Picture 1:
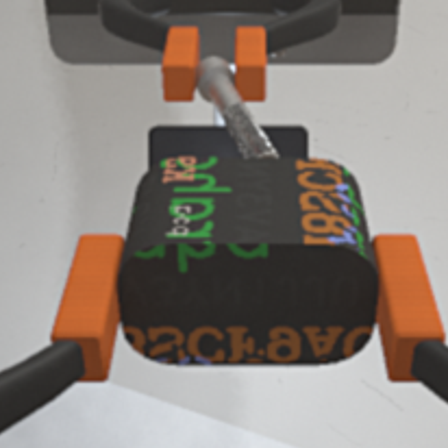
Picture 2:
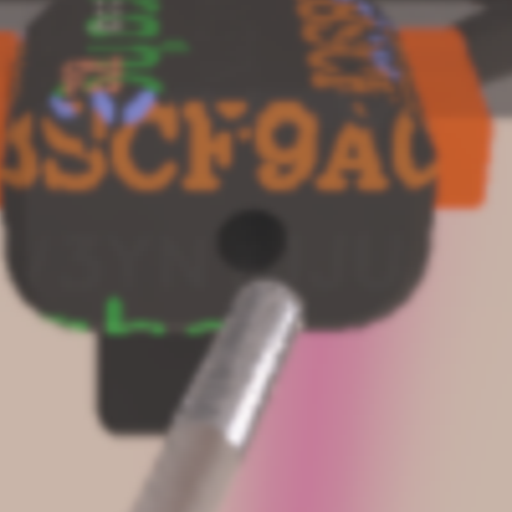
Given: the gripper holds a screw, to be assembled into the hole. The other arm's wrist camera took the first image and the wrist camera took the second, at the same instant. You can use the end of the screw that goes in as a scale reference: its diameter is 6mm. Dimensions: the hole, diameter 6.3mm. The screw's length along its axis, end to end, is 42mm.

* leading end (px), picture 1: (266, 166)
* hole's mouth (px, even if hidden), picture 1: (264, 203)
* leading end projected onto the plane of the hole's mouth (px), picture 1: (267, 211)
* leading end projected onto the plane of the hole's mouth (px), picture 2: (258, 225)
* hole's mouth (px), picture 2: (252, 241)
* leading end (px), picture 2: (269, 312)
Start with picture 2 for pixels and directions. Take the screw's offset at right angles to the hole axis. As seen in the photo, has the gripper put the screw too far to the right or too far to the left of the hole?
It has put it too far to the right.
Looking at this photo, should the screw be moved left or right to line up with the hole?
It should be moved left.
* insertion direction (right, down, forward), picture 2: [0.00, -0.59, 0.81]
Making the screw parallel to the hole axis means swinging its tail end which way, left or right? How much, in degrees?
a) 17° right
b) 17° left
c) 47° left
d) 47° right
a
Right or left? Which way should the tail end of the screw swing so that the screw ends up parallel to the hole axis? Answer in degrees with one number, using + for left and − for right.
-17
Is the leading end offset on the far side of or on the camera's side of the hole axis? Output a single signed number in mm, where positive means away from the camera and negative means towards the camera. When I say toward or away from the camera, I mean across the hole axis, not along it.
-1.5
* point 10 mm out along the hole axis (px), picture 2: (258, 294)
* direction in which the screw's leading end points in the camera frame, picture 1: [0.29, 0.57, -0.77]
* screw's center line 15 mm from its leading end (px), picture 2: (223, 409)
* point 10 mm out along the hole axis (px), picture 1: (263, 174)
